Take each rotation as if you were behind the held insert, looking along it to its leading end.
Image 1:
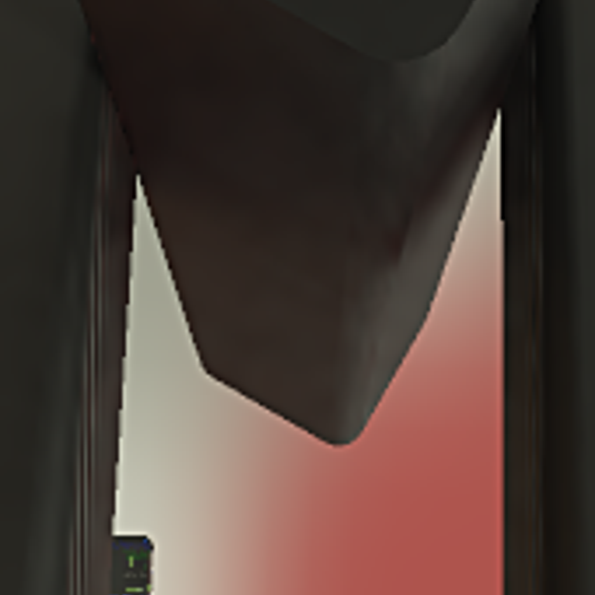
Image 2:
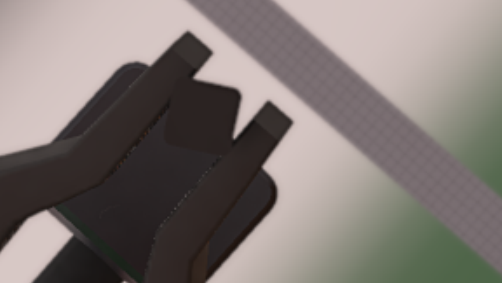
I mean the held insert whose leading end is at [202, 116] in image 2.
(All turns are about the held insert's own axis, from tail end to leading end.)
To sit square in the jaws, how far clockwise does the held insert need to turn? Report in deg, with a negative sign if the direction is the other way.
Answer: -28
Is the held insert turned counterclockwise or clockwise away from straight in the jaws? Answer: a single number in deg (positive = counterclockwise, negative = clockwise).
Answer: -28
